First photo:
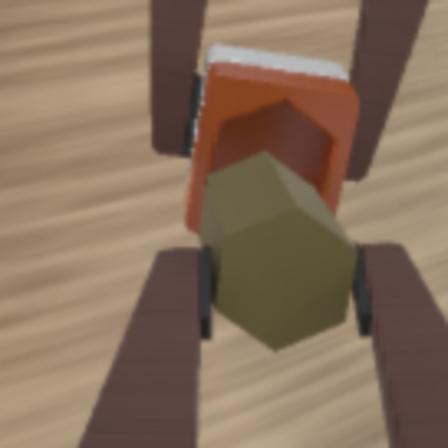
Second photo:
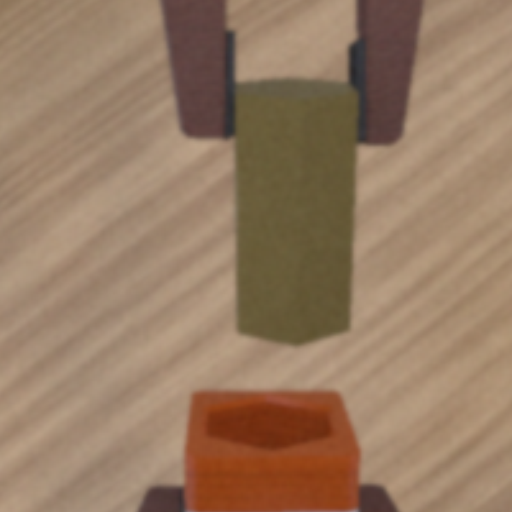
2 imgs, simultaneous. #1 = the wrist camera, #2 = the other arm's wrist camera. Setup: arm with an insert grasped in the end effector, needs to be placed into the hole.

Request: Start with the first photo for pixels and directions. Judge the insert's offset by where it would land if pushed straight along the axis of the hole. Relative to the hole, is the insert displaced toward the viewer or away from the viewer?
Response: Away from the viewer

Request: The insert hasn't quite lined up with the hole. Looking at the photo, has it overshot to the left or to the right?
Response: It has overshot to the left.

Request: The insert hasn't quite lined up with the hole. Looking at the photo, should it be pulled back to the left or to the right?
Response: It should be pulled back to the right.

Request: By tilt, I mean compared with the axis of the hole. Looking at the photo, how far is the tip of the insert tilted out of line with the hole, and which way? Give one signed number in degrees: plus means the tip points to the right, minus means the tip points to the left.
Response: -4°

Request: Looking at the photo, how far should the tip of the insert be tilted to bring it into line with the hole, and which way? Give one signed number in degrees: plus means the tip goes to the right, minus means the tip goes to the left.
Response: 4°

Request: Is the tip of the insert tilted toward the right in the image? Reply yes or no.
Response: no

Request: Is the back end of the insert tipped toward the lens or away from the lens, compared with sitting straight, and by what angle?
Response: Toward the lens, 9°

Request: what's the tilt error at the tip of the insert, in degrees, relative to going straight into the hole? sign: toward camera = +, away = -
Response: -9°
